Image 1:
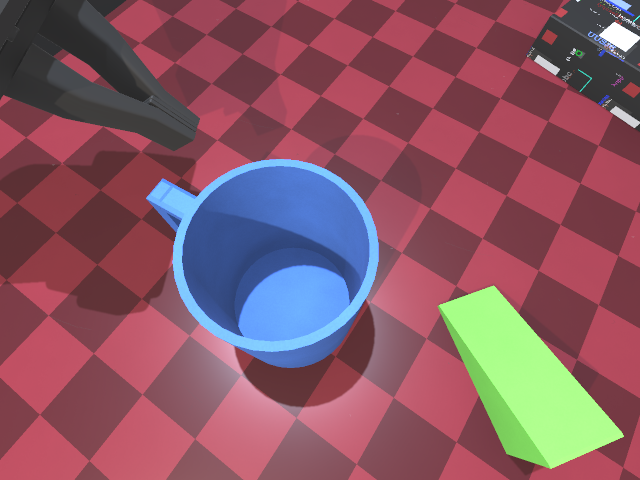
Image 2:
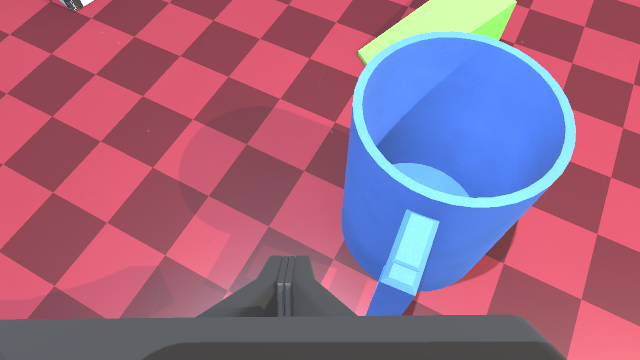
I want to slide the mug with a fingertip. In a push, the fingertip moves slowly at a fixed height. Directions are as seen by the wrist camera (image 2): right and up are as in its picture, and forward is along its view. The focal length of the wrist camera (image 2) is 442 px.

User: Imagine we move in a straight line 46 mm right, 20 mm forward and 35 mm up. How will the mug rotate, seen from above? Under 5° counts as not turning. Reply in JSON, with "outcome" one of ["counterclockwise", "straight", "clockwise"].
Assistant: {"outcome": "straight"}
